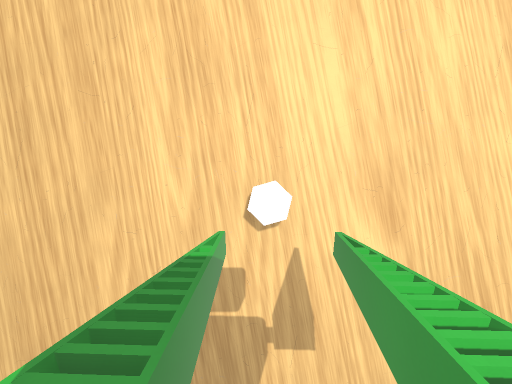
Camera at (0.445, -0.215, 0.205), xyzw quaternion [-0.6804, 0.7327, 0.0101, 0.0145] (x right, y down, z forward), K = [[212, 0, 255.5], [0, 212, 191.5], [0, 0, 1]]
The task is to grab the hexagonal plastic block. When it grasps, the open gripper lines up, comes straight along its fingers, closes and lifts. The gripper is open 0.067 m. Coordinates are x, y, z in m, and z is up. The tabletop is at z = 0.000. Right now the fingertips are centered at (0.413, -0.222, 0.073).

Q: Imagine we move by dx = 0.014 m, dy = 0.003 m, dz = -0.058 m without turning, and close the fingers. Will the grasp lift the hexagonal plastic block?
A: Yes.
